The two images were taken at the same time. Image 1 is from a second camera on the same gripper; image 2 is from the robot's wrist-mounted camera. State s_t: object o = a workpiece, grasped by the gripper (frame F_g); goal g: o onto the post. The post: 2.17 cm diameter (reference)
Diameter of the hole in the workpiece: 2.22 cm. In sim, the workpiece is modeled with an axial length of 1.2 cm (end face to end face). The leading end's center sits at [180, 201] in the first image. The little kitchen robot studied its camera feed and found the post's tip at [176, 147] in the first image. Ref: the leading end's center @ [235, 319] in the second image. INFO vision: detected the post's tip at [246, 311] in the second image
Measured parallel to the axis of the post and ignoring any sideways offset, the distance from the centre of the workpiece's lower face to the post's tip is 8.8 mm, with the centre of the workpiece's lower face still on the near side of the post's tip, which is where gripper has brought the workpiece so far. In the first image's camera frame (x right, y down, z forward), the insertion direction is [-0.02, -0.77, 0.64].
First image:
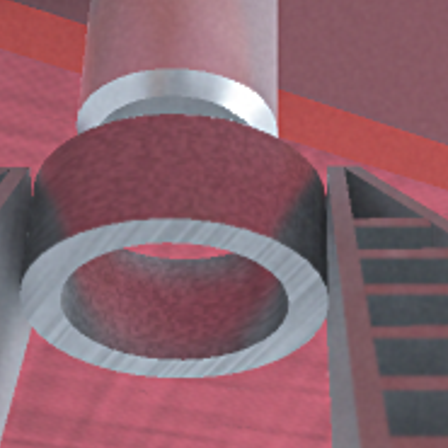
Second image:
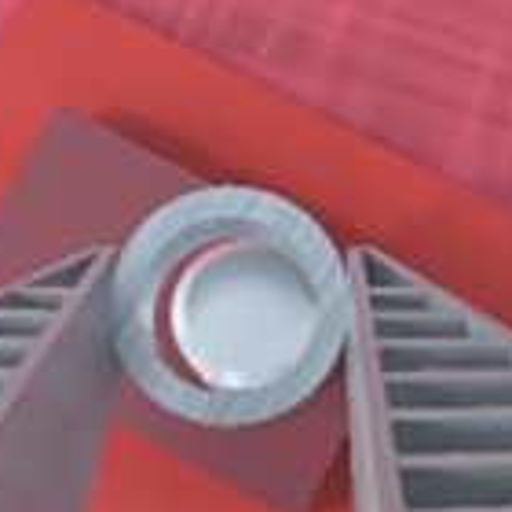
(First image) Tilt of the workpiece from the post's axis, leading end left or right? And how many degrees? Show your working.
Leading end at [180, 201]
10 mm back along its center line: [176, 285]
If it were straight, that would be at [176, 285]
The difference has a component of 0.1 px right
At about 10.22 px/mm, that's 0.1 / 10.22 = 0.0 mm
Its back end leans asin(0.0 / 10) = 0° that way
Final answer: 0°
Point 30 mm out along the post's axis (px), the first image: [161, 401]
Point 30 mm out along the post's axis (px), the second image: [231, 268]
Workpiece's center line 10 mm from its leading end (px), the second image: [229, 306]
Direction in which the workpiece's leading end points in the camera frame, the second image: [-0.03, 0.28, 0.96]
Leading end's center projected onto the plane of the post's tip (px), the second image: [239, 329]
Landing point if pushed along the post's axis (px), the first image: [184, 132]
